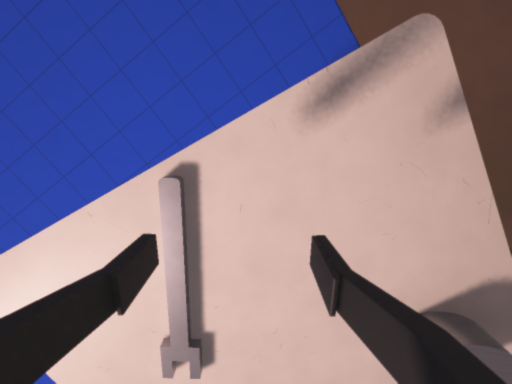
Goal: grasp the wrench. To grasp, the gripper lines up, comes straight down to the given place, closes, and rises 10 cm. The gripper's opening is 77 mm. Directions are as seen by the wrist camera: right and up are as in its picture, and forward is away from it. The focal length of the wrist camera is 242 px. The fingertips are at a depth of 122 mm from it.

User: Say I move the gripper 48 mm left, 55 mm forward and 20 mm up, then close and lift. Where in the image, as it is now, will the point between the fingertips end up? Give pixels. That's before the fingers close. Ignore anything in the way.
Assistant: [175, 204]

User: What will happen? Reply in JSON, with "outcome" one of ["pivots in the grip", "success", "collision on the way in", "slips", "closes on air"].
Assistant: {"outcome": "success"}
